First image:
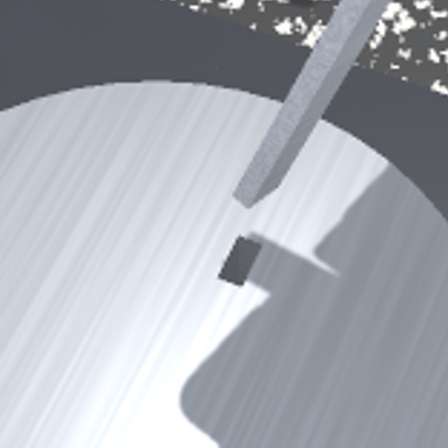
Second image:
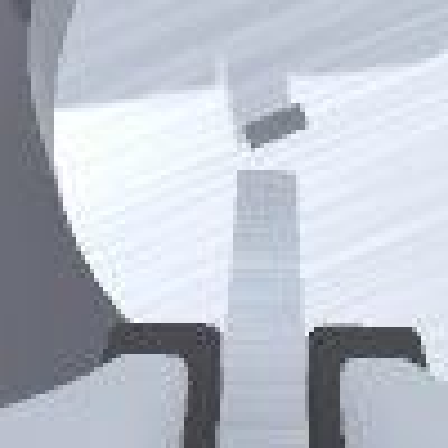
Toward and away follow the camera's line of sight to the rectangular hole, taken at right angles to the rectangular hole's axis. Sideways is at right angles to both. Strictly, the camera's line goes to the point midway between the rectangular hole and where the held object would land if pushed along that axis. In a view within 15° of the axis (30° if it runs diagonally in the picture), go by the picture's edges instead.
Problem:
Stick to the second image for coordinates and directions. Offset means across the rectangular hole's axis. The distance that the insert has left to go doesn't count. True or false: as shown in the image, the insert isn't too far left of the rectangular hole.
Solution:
False

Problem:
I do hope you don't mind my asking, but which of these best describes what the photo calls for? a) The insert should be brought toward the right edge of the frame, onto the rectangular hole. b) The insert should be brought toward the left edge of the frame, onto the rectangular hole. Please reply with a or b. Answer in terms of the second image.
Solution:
a

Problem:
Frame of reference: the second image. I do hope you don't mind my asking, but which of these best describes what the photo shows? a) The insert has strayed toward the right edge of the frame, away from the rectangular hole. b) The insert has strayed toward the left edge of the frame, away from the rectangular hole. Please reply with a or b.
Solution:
b

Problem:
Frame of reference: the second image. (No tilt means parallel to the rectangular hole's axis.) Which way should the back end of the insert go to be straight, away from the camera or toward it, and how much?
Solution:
Away from the camera, 18 degrees.

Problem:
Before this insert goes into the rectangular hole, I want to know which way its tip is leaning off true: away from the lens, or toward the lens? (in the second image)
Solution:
Away from the lens

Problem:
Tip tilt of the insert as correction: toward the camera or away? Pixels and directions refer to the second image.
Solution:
As correction, the tip should be tilted 18° toward the camera.

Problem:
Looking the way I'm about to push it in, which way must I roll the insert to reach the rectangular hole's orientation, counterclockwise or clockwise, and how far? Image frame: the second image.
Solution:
Counterclockwise, 19°.

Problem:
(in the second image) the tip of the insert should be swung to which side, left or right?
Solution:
left
